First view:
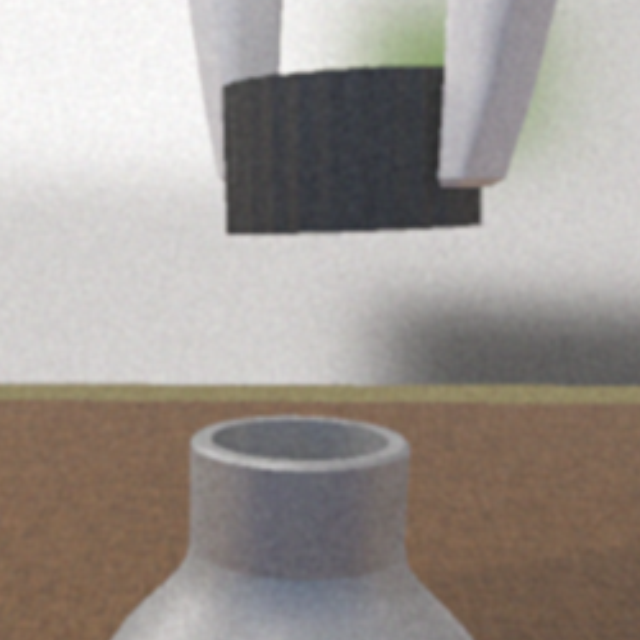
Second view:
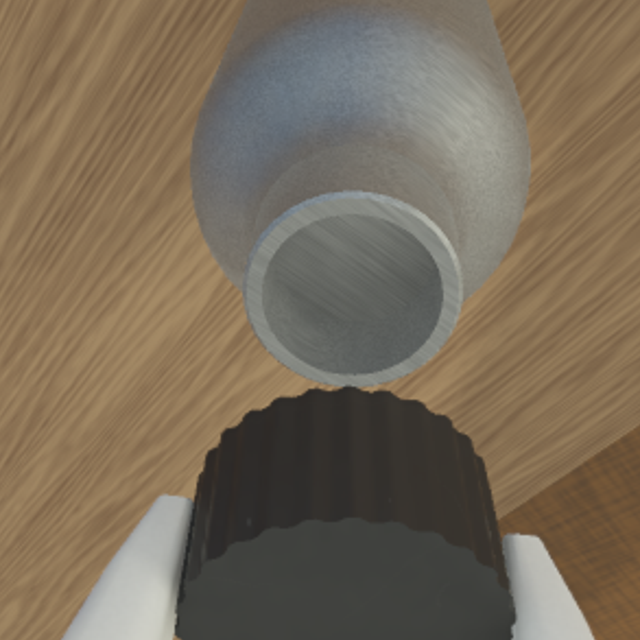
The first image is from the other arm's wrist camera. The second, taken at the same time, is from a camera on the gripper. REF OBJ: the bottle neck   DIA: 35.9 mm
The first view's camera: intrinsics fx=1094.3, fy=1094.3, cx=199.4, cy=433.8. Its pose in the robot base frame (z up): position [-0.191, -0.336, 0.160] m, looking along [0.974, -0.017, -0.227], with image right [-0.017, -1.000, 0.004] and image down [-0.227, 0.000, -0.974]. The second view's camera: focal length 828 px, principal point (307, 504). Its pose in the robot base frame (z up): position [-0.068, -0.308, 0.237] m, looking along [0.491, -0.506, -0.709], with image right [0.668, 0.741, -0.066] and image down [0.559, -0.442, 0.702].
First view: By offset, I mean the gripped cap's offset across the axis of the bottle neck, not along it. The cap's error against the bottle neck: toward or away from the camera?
Away
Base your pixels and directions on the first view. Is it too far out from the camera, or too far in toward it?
Too far out from the camera, 11 mm.
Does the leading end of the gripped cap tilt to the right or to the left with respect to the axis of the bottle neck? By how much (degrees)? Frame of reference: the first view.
Right, 3 degrees
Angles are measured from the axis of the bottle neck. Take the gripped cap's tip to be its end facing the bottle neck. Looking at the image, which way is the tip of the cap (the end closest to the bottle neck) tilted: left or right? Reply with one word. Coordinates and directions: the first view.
right
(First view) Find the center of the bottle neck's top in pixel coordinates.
(299, 438)
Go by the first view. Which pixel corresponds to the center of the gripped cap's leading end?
(352, 229)
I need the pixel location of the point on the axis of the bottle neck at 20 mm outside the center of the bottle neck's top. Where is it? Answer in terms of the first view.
(302, 317)
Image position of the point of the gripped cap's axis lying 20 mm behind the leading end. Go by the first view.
(350, 105)
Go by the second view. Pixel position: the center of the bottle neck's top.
(351, 300)
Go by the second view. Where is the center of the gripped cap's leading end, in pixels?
(342, 504)
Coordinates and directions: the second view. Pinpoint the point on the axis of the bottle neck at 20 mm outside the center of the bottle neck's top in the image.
(347, 373)
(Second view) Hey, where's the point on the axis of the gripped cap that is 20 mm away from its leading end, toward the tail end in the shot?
(343, 613)
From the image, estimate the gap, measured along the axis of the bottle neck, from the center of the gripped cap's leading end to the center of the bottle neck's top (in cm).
3.3 cm
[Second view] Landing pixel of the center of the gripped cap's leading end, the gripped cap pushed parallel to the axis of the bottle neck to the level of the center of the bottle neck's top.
(349, 369)
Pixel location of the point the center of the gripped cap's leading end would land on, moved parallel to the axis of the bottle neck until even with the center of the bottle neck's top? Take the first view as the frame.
(345, 425)
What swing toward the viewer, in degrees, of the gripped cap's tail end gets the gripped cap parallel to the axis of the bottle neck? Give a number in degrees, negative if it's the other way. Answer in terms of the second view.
-1
